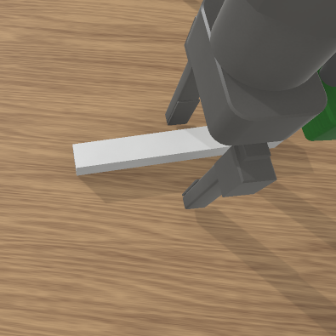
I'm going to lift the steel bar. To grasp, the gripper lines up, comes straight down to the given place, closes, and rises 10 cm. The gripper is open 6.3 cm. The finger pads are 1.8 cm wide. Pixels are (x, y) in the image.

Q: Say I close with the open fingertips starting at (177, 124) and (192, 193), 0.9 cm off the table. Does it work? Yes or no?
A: Yes
